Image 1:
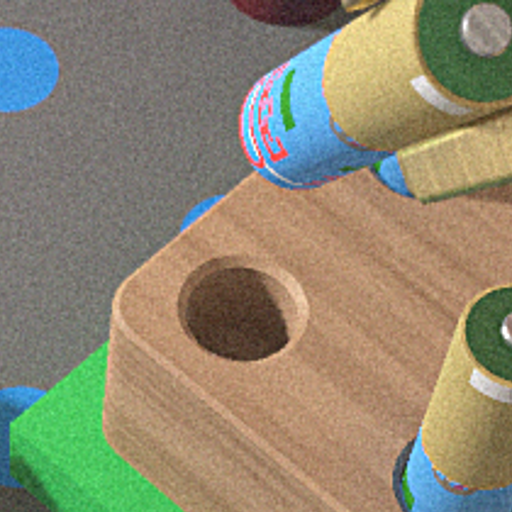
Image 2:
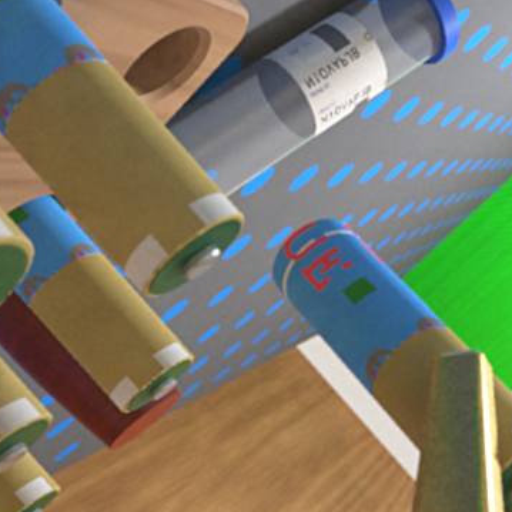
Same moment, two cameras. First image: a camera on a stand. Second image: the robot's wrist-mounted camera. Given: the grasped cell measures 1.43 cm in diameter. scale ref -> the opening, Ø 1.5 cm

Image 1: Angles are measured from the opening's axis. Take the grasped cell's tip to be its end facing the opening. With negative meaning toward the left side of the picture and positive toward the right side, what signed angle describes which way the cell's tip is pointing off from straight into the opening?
-17°
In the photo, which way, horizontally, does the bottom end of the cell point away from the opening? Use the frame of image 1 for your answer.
Left
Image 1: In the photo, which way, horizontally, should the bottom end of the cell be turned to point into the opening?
Right
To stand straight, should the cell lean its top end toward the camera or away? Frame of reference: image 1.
away
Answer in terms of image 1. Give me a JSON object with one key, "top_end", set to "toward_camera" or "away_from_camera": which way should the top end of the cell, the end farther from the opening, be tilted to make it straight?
{"top_end": "away_from_camera"}
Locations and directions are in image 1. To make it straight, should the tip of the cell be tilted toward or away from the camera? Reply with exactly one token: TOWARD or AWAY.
TOWARD
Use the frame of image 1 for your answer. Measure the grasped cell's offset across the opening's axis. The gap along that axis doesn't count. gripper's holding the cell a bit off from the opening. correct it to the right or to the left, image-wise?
to the left
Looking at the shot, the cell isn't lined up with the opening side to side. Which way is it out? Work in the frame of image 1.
Right
